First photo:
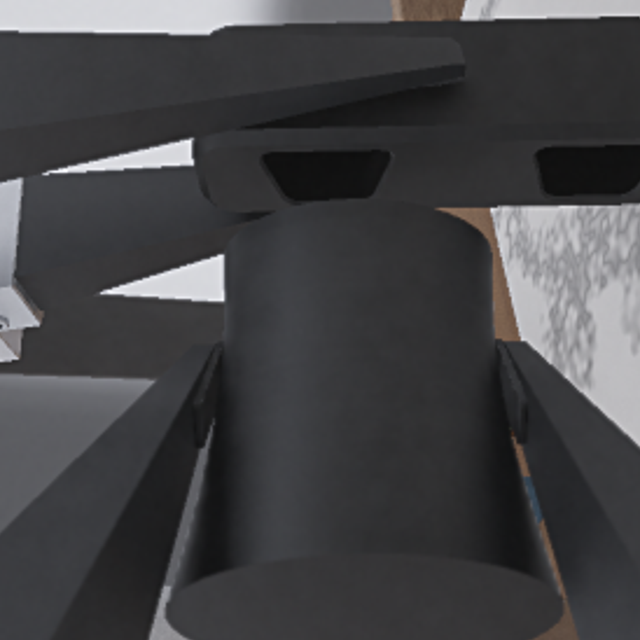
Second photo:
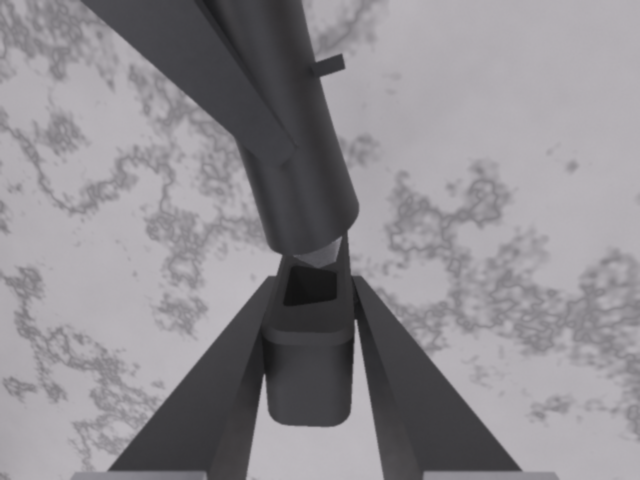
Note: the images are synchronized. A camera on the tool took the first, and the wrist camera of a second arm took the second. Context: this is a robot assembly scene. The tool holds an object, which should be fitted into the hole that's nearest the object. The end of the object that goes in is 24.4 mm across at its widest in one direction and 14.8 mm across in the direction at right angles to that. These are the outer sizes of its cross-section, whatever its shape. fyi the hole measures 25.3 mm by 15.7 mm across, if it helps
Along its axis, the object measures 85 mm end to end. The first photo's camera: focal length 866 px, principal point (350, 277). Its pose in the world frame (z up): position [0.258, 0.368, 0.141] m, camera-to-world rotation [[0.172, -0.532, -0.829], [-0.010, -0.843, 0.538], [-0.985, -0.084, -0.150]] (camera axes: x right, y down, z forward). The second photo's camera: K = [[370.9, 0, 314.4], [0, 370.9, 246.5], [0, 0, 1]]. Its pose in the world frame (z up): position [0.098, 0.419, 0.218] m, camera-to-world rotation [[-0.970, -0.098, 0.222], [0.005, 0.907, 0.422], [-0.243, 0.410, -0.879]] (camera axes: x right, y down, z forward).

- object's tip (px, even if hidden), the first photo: (356, 214)
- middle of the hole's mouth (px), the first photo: (328, 179)
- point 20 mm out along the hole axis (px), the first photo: (327, 261)
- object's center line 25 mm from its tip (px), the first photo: (358, 297)
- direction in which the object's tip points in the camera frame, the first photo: [-0.01, -0.66, 0.75]
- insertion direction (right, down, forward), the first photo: [-0.01, -0.84, 0.54]
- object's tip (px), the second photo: (326, 258)
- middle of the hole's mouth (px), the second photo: (311, 282)
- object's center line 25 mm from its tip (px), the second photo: (303, 185)
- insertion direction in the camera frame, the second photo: [0.01, 0.91, 0.42]
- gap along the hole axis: 6 mm
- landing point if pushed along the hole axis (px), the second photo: (326, 274)
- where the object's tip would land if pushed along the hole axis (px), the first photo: (356, 192)
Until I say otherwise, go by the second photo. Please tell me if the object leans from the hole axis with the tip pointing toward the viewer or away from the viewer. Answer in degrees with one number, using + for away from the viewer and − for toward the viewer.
-1
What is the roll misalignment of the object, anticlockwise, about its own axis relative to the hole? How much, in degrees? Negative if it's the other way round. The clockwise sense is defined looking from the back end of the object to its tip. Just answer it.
0
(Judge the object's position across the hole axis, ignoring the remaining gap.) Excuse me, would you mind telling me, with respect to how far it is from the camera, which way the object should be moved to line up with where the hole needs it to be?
Nearer the camera
